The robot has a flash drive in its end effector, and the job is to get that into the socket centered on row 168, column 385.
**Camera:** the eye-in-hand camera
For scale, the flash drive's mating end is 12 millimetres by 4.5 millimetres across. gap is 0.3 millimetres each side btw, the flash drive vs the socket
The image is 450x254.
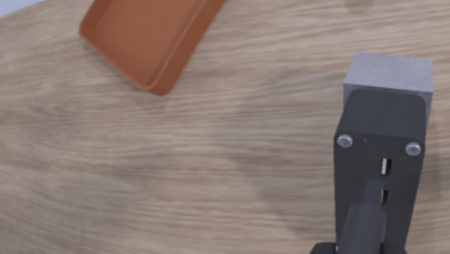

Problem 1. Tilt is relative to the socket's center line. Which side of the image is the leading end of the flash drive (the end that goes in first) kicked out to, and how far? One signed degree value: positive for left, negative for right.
-2°
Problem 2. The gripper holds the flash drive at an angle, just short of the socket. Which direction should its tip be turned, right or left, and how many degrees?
Left, 2 degrees
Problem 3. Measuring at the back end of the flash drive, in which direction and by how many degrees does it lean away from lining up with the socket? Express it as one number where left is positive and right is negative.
+2°
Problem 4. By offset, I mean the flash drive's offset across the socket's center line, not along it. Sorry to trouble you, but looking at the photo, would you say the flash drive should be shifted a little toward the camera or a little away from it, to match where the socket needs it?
away
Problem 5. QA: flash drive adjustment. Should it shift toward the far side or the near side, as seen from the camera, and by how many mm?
Far side, 33.8 mm
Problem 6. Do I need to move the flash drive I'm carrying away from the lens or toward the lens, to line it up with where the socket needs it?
I need to move it away from the lens.
